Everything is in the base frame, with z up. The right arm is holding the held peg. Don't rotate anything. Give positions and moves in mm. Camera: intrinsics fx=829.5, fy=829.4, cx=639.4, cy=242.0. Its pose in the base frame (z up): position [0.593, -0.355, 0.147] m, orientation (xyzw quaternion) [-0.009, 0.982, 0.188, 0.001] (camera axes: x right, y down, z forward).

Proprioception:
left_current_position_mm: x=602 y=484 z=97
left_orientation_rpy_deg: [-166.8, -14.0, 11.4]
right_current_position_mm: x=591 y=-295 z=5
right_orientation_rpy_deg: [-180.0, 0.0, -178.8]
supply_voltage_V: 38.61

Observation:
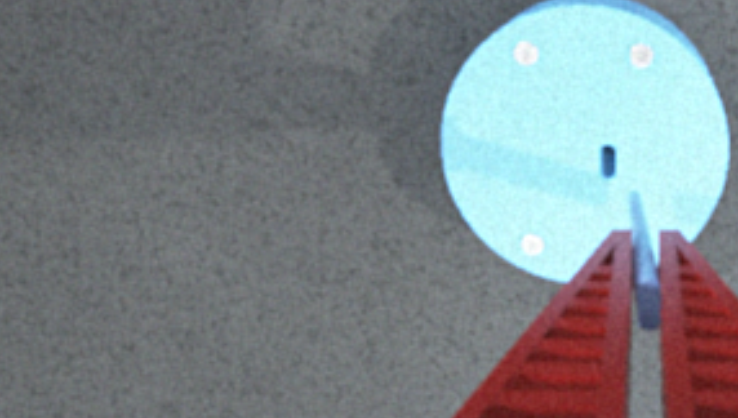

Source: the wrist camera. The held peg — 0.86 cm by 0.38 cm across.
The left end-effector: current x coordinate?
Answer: 602 mm
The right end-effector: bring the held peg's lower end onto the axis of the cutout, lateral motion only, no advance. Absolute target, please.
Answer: x=598 y=-304 z=5
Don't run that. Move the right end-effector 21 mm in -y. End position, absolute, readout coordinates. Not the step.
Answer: x=591 y=-316 z=5
